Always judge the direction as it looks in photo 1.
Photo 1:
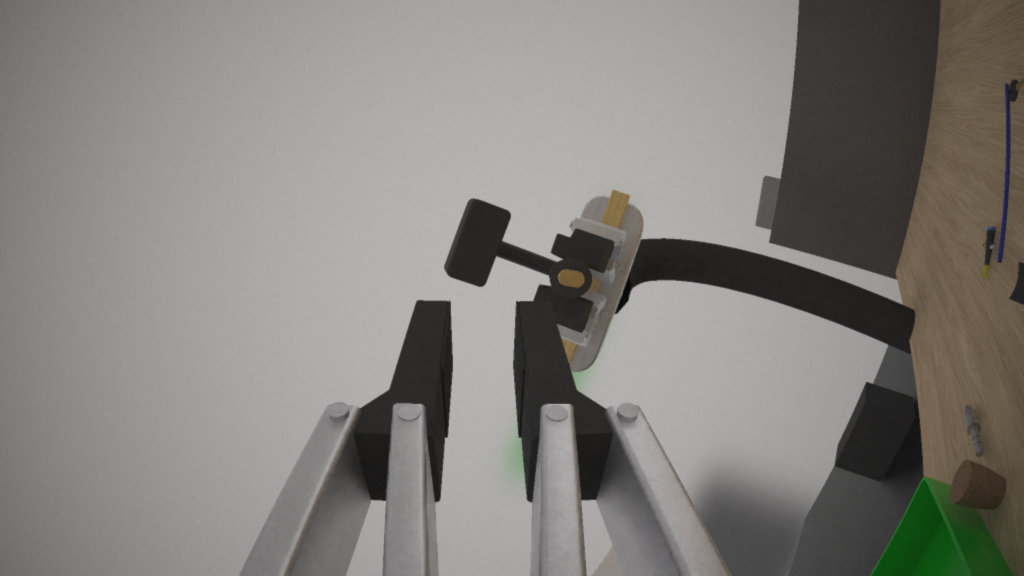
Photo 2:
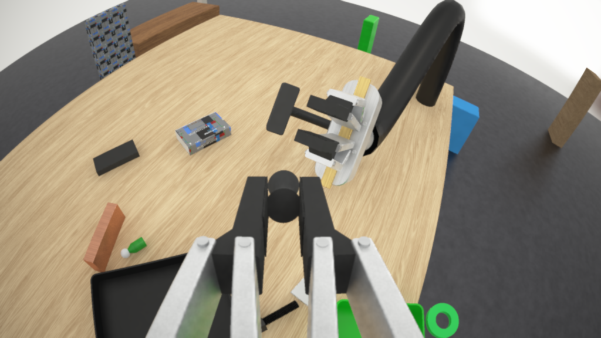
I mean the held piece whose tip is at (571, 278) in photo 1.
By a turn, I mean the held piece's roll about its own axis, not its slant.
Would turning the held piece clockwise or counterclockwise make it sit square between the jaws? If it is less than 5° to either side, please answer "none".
Clockwise
